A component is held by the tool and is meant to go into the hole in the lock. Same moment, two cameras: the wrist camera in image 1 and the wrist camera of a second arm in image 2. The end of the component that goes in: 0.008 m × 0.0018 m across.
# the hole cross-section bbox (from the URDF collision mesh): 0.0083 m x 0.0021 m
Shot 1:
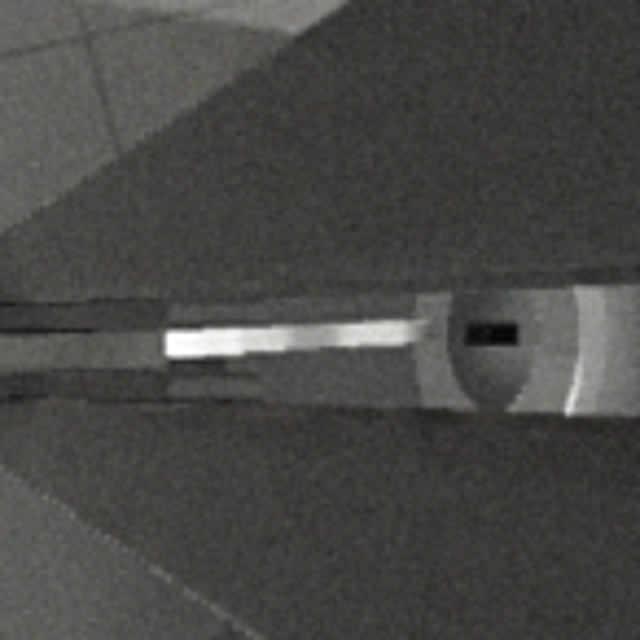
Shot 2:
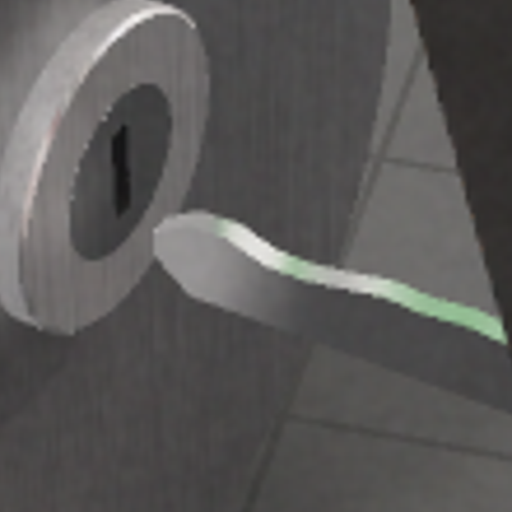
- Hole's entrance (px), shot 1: x=491, y=333
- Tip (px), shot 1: x=432, y=330
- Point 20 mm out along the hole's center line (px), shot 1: x=313, y=332
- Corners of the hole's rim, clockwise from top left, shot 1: x=464, y=322, x=519, y=321, x=519, y=345, x=464, y=345
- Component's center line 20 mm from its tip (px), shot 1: x=250, y=339
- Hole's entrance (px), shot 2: x=120, y=172
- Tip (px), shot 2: x=160, y=236
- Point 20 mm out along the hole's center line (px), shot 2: x=353, y=262
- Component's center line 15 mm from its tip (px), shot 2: x=337, y=301
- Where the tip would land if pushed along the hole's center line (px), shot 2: x=120, y=221
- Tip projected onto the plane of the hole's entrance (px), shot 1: x=461, y=330
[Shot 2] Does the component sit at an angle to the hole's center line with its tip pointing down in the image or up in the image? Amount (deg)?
1° down
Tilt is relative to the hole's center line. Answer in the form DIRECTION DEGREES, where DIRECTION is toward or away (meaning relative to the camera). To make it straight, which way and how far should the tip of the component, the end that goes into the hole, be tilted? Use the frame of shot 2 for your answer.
away 2
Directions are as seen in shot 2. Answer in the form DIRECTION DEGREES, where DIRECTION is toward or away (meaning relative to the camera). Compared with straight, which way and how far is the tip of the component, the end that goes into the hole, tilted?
toward 2
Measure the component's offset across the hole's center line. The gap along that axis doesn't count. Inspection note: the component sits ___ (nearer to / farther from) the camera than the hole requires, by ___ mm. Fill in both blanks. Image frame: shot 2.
Farther from, 3 mm
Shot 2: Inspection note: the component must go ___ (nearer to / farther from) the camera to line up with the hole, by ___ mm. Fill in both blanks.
Nearer to, 3 mm
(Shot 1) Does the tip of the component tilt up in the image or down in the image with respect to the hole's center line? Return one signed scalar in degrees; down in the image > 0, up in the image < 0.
-3
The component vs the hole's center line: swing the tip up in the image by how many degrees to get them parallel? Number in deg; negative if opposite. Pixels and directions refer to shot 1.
-3
